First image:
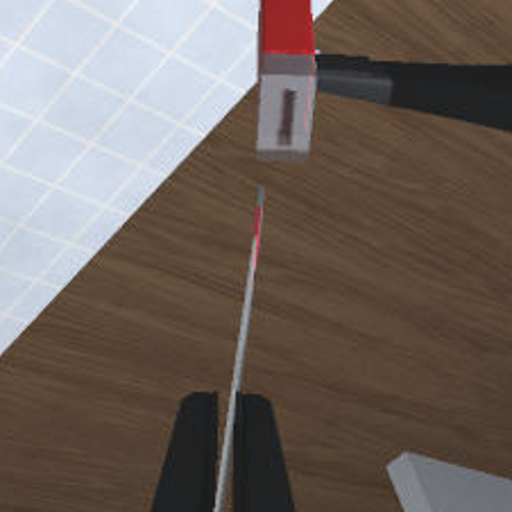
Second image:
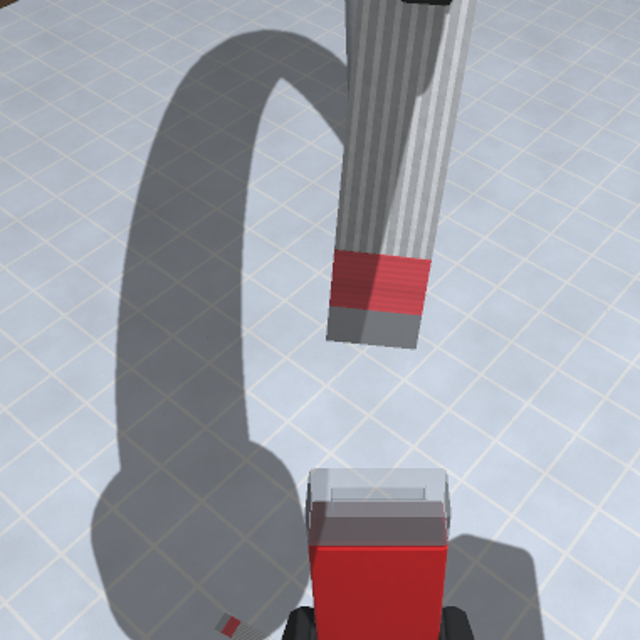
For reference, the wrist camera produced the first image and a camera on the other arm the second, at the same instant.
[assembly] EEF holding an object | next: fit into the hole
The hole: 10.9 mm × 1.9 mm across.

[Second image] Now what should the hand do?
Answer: Swing the object's rear end 7 deg left and 5 deg to the near side, pivoting on its tip. Shift the object 0.7 mm right and 3.7 mm to the near side. Then slide it straight in.
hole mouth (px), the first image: (285, 120)
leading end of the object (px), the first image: (260, 214)
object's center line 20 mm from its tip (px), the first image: (245, 324)
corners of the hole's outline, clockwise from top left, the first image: (281, 91), (294, 91), (289, 147), (276, 147)
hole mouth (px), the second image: (377, 491)
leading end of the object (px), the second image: (371, 343)
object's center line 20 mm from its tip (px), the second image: (397, 148)
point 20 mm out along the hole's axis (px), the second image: (377, 352)
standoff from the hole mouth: 18.5 mm
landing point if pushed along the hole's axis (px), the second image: (372, 469)
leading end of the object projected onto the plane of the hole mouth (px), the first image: (260, 122)
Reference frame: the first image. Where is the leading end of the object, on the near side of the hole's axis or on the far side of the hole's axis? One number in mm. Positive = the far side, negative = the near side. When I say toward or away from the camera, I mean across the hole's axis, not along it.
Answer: +0.5
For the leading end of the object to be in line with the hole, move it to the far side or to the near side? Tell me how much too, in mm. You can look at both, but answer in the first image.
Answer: 0.5 mm to the near side
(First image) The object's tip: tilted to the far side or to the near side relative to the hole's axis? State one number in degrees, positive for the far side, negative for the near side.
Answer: +7
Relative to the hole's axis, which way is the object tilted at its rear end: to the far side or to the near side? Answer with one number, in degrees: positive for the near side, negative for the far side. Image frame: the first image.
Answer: +7
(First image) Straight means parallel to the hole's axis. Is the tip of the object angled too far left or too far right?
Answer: Too far right
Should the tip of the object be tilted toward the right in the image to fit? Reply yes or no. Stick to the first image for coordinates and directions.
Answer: no
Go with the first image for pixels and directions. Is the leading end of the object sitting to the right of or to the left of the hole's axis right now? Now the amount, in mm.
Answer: 3.7 mm left
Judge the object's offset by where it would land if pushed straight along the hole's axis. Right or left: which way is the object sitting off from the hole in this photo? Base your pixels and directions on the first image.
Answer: left
